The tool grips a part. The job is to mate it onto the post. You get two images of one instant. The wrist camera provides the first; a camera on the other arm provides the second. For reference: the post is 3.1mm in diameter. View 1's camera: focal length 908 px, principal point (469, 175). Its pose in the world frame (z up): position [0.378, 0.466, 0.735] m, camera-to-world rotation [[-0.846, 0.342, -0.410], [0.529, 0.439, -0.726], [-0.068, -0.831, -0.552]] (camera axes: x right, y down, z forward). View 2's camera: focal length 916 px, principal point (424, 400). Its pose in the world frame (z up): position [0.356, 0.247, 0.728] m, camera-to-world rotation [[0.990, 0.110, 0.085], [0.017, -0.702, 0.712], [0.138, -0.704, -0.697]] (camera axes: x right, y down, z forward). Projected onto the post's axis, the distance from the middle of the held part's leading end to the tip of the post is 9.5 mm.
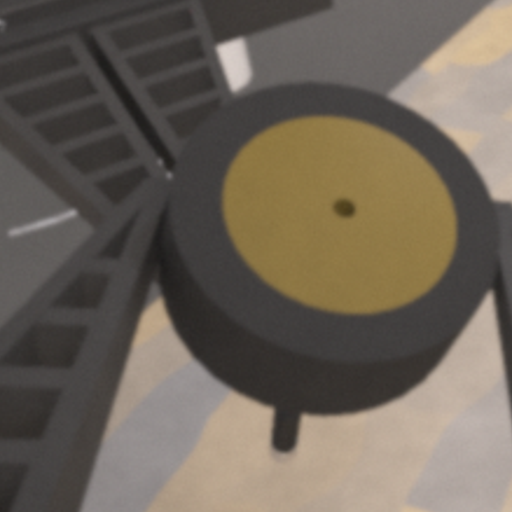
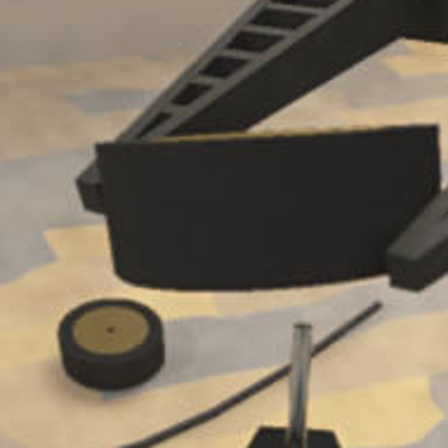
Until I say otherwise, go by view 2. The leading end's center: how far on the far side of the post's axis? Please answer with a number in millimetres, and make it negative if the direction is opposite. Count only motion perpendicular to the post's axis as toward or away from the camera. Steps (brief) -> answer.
View 2: leading end at (283, 262), post at (303, 324)
View 1: leading end at (317, 273), post at (299, 317)
Let g be the gap along the axis, d the offset away from view 2's camera, and s the offset to the right in view 2
s ≈ -3.5 mm
In view 2 it looks 8.9 mm out along the axis: 0.97 g + 0.23 d = 8.9
In view 1 it looks 7.0 mm out along the axis: 0.42 g - 0.74 d - 0.53 s = 7.0
Solving: g = 9.5 mm, d = -1.5 mm
Final answer: -1.5
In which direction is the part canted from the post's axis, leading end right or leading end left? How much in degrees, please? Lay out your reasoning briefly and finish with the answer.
Leading end at (283, 262)
10 mm back along its center line: (276, 192)
If it were straight, that would be at (287, 193)
The difference has a component of 10.7 px left
At about 7.03 px/mm, that's 10.7 / 7.03 = 1.5 mm
Its back end leans asin(1.5 / 10) = 9° that way, so its leading end points right
Final answer: right, 9°
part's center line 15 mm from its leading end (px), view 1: (339, 220)
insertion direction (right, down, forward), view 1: [-0.20, 0.55, 0.81]
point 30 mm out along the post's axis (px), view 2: (316, 120)
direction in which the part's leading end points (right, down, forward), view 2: [0.05, 0.95, 0.30]
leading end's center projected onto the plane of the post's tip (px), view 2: (280, 325)
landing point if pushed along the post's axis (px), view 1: (313, 300)
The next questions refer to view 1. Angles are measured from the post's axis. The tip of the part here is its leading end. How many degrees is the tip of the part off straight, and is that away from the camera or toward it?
5°, toward the camera
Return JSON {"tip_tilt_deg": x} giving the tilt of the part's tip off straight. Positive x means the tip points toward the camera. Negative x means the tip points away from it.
{"tip_tilt_deg": 5}
